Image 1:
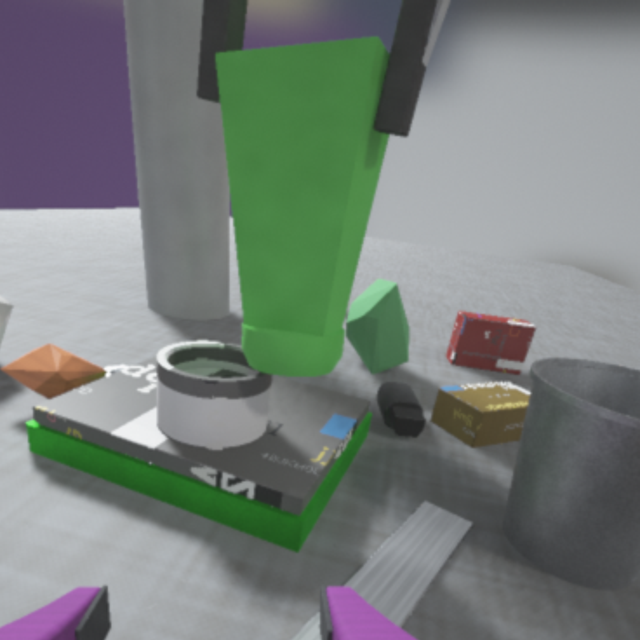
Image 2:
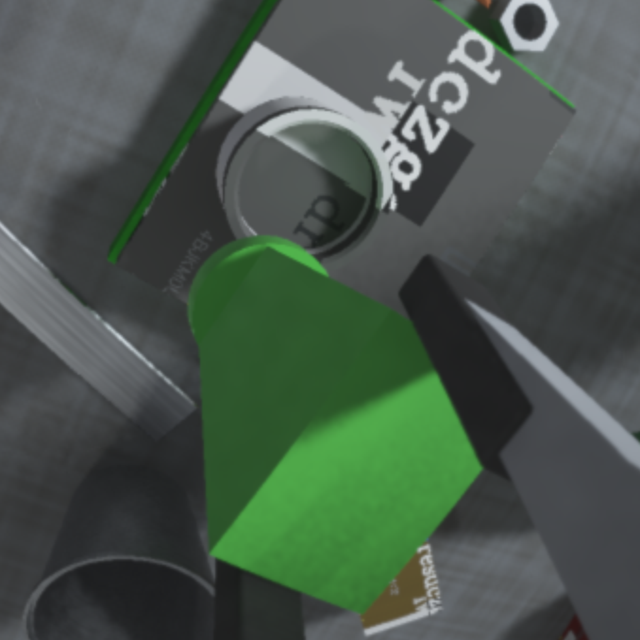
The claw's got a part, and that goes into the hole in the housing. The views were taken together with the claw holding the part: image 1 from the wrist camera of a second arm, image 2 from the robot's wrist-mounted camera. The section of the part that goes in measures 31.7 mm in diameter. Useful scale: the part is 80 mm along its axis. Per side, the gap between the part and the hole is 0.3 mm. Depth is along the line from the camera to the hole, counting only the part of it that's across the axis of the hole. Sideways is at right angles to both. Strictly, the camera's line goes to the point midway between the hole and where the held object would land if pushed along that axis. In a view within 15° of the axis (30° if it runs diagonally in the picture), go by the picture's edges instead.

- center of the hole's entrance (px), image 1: [216, 359]
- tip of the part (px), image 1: [291, 365]
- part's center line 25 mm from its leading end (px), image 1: [297, 283]
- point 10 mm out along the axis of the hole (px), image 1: [218, 329]
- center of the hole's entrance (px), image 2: [310, 194]
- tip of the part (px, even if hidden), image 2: [253, 297]
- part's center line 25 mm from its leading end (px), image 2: [280, 337]
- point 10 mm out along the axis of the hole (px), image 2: [318, 205]
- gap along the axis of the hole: 4 mm
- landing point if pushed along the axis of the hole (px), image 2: [251, 291]
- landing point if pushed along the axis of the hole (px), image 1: [289, 376]

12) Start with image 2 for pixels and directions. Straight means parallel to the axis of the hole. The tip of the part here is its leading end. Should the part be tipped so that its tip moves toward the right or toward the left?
Its tip should move toward the right.

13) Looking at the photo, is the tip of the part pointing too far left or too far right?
It's pointing too far left.

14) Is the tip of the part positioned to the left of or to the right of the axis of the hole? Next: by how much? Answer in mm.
22 mm left

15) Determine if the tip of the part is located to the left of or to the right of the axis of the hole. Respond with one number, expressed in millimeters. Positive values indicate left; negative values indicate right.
22

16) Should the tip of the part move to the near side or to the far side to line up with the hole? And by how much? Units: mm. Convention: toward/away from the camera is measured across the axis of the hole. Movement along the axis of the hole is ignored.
15 mm to the near side
